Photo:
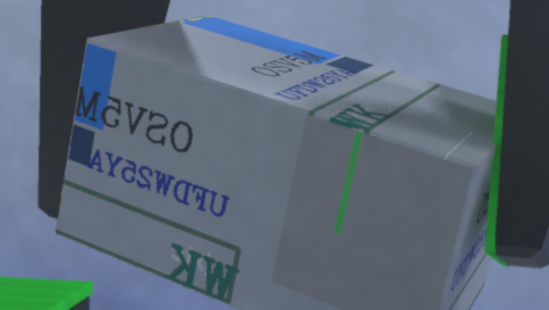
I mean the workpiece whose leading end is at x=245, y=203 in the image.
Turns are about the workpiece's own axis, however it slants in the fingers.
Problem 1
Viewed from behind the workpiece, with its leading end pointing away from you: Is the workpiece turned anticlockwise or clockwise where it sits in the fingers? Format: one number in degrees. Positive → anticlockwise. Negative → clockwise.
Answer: 15.3
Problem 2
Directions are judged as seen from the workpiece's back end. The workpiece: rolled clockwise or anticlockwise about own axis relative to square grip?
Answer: Anticlockwise
